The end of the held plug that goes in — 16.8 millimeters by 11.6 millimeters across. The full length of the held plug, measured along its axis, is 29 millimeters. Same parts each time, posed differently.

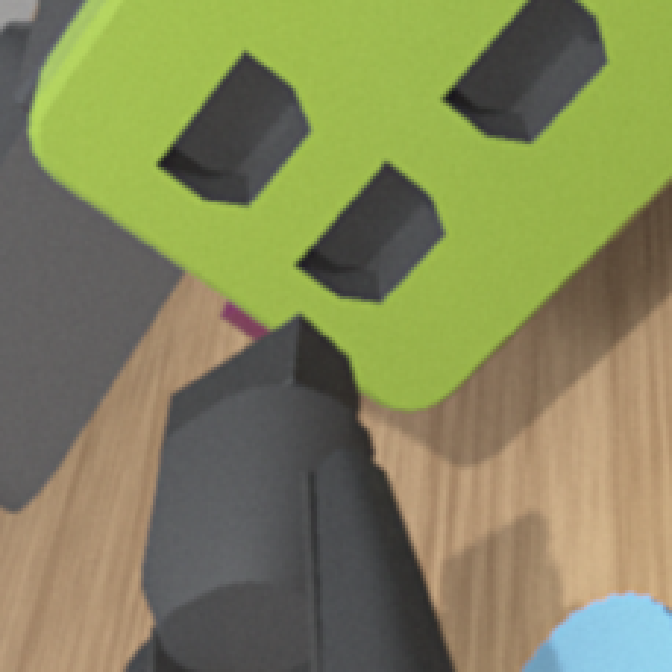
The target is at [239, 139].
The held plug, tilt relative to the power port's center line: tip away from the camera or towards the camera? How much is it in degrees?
12° towards

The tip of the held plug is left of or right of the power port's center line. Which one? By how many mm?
3.3 mm right

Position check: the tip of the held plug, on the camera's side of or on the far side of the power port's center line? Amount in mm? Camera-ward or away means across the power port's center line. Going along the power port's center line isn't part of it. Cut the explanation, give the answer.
2.5 mm to the far side

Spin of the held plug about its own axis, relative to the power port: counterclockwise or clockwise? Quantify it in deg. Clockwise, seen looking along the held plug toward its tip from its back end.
9° clockwise

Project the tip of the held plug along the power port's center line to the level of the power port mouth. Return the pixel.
[268, 159]

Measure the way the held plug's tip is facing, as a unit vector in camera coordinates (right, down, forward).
[0.12, -0.81, 0.57]

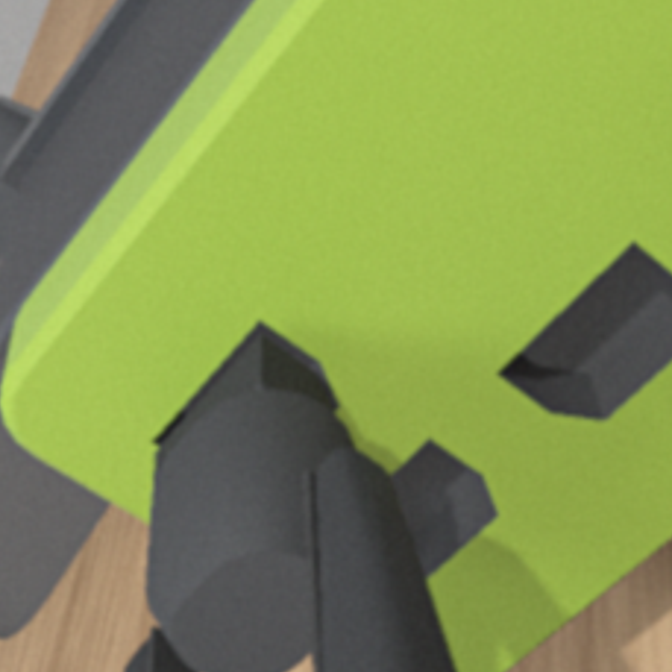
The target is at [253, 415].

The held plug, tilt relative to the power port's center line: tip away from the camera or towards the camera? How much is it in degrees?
0°

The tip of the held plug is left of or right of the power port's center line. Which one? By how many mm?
0.0 mm

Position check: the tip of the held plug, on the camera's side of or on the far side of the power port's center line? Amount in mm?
0.0 mm

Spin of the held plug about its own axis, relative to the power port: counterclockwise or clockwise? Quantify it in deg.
0°

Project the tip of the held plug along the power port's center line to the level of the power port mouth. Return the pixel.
[253, 415]

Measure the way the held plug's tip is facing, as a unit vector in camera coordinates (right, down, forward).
[0.02, -0.68, 0.73]

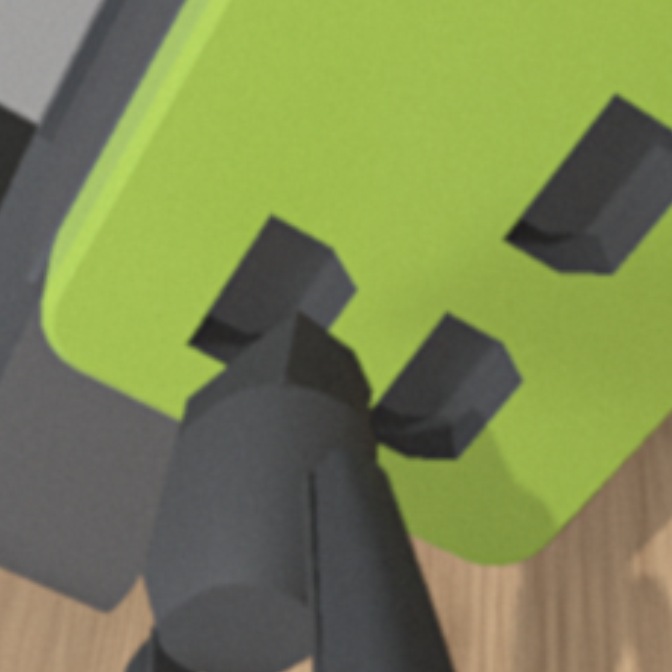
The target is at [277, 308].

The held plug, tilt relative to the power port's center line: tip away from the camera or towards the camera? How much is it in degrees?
13° towards

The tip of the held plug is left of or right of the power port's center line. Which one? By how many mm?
0.7 mm right

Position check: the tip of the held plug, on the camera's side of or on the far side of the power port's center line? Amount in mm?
1.9 mm to the camera's side

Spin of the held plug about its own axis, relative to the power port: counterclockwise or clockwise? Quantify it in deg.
9° clockwise

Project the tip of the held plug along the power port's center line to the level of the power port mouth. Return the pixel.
[283, 291]

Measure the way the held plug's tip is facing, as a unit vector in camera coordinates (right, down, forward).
[0.17, -0.82, 0.54]

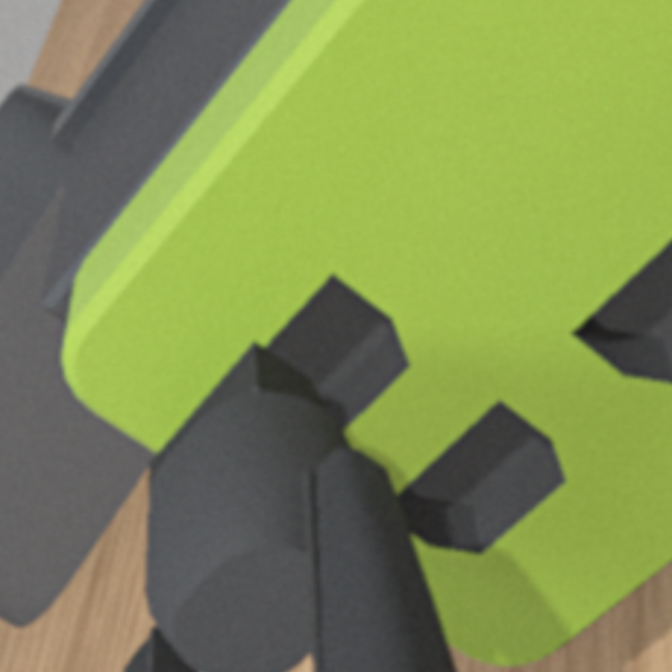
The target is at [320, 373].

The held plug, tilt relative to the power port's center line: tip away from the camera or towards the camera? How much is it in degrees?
2° away

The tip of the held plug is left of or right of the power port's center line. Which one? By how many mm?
7.3 mm left

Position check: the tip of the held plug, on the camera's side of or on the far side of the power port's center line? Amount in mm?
5.1 mm to the far side

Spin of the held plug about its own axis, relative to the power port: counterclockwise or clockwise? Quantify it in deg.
1° counterclockwise

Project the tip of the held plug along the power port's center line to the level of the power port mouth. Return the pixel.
[247, 421]

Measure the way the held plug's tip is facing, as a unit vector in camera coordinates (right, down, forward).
[0.00, -0.65, 0.76]
